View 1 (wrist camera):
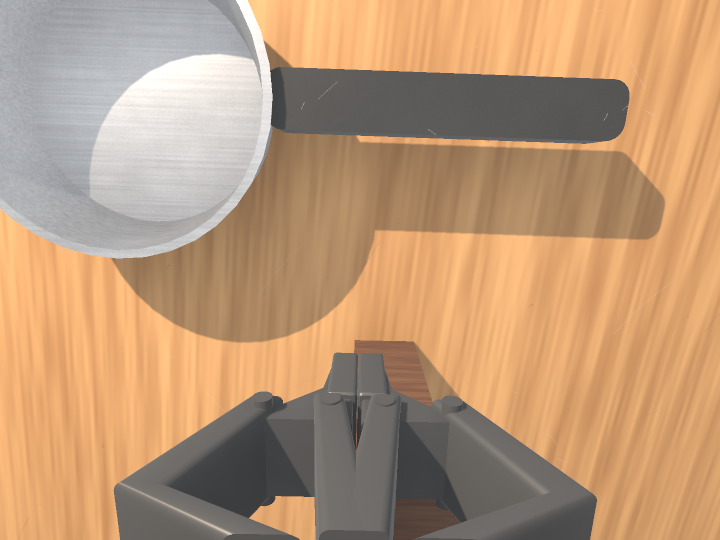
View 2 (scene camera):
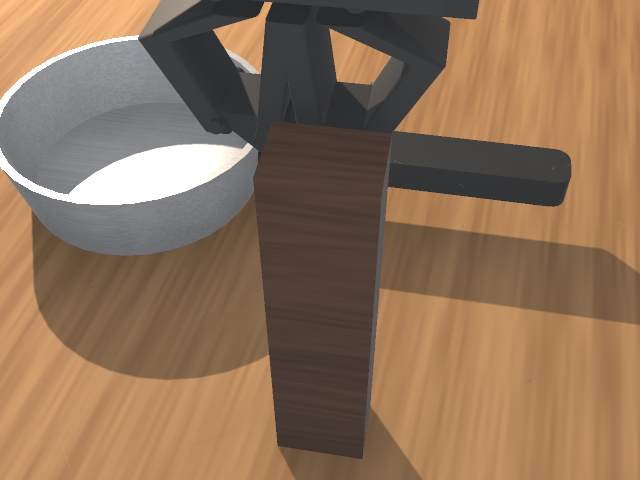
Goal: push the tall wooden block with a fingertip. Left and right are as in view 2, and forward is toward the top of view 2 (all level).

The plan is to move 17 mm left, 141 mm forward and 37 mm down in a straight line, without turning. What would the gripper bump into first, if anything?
Nothing
